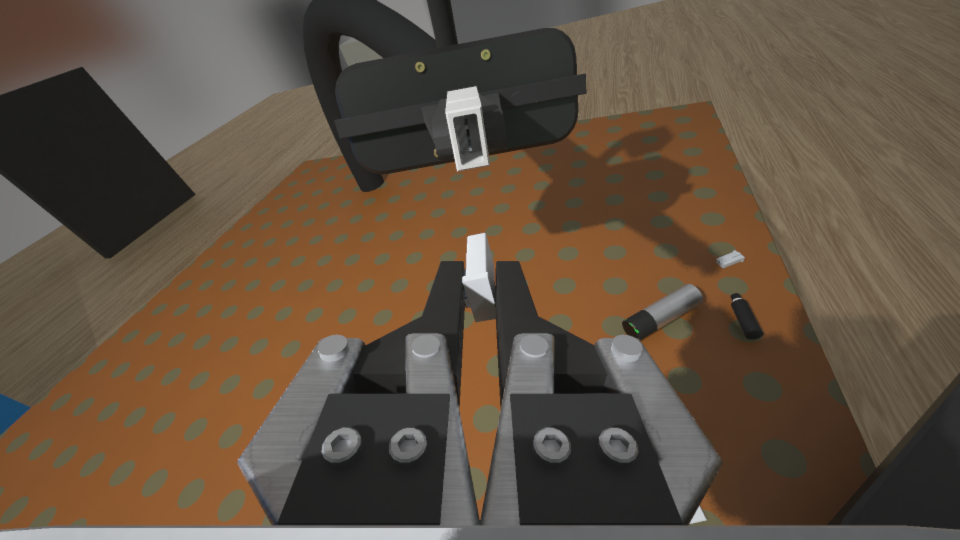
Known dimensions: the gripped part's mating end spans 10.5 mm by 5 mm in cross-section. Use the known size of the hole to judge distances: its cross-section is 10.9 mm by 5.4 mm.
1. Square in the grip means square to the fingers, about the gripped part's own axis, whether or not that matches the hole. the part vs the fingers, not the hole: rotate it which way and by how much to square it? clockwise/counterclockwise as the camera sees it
clockwise, 13°
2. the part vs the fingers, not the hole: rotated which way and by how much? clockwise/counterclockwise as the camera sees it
counterclockwise, 13°
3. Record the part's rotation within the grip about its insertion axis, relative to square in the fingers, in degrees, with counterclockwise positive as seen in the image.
+13°
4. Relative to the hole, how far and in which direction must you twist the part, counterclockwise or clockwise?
Twist it 4° clockwise.
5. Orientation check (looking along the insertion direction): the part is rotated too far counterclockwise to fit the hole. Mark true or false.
True
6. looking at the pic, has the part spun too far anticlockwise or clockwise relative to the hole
anticlockwise
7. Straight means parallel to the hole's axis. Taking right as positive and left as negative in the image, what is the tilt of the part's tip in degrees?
3°
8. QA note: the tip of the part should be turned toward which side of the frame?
Left
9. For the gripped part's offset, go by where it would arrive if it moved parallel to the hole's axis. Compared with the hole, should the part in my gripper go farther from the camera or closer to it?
It should go closer to the camera.
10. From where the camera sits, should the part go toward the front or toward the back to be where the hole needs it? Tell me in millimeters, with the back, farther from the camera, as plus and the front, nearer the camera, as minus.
-29.0 mm
